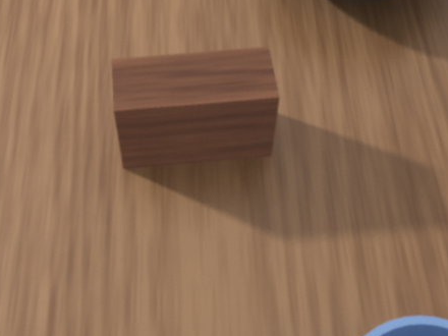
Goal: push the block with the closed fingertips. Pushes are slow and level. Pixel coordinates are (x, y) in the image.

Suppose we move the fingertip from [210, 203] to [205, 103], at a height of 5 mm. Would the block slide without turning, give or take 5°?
No.
